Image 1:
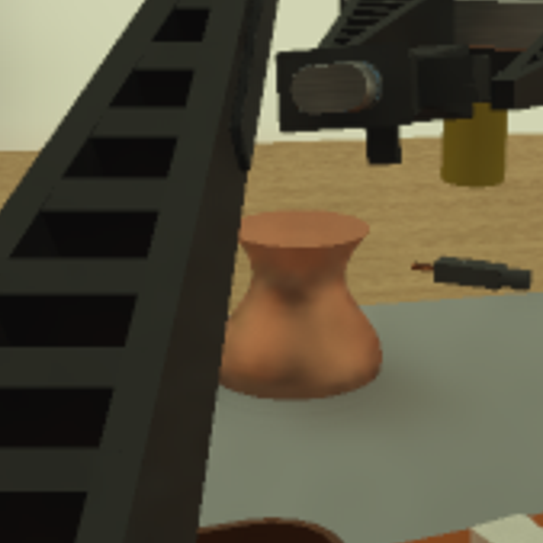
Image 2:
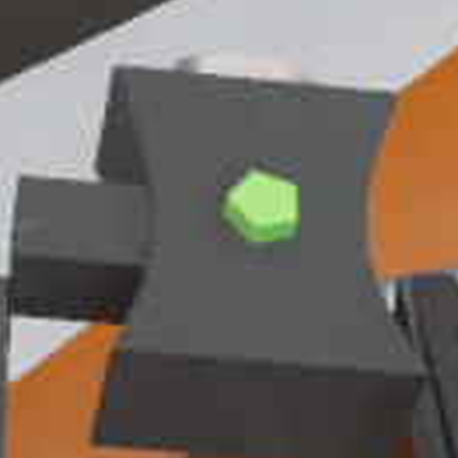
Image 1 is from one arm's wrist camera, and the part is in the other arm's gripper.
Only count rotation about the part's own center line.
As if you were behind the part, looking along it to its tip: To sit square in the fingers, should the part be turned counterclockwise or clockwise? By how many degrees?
Counterclockwise, 7 deg

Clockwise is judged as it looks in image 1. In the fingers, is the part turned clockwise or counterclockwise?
Counterclockwise

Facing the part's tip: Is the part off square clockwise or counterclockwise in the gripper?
Counterclockwise

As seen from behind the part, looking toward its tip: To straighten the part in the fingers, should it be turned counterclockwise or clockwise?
Counterclockwise
